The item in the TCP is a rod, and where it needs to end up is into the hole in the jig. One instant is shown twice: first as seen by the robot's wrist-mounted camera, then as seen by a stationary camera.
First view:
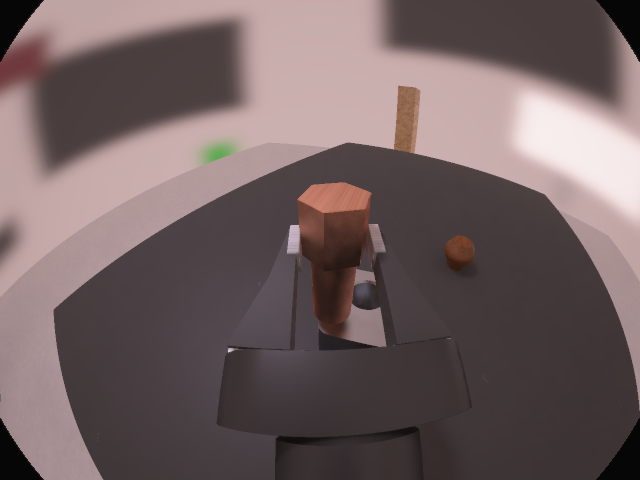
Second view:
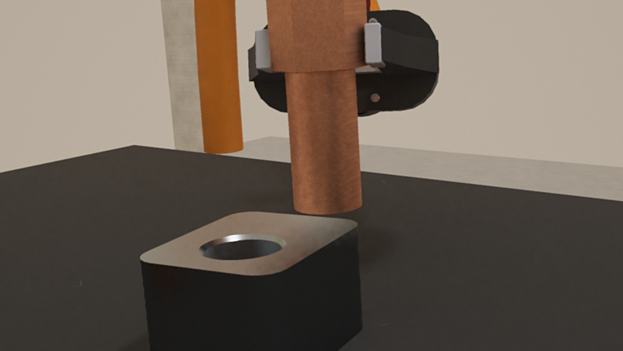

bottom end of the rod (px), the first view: (332, 309)
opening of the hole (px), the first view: (366, 294)
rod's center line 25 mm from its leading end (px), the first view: (332, 289)
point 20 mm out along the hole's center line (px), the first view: (369, 279)
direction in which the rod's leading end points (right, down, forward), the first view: [0.01, 0.82, 0.58]
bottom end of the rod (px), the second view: (328, 205)
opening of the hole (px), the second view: (242, 246)
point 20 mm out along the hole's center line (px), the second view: (238, 203)
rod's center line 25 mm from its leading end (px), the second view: (324, 153)
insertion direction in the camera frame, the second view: [0.06, 0.98, 0.21]
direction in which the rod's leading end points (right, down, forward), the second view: [0.06, 0.98, 0.21]
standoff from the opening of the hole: 11.7 mm
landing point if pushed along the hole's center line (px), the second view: (329, 229)
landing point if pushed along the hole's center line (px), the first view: (331, 316)

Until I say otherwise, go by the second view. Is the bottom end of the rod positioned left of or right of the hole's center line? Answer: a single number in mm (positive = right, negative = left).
40.5

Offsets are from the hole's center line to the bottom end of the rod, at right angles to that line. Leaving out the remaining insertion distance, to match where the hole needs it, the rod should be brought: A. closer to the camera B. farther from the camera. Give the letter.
A

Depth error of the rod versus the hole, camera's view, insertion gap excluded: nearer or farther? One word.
farther
